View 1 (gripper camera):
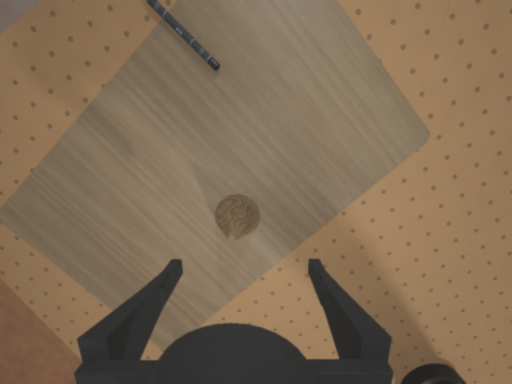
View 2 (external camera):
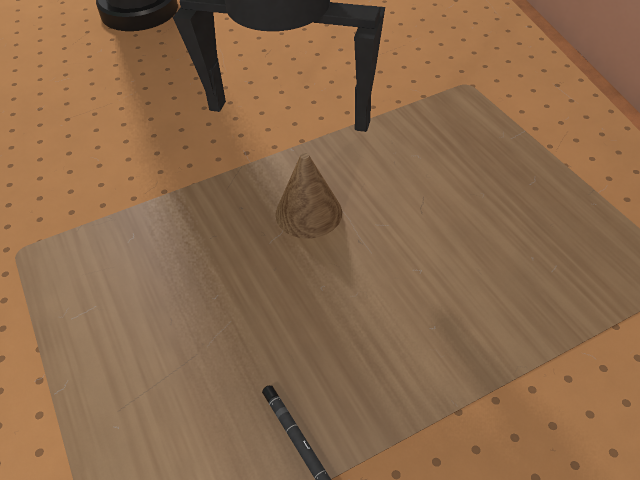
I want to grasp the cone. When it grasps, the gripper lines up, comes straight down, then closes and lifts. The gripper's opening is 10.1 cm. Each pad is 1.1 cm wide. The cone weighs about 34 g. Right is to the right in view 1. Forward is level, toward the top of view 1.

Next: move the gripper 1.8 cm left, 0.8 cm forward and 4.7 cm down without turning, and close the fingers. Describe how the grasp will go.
It's held firmly, and lifts cleanly.
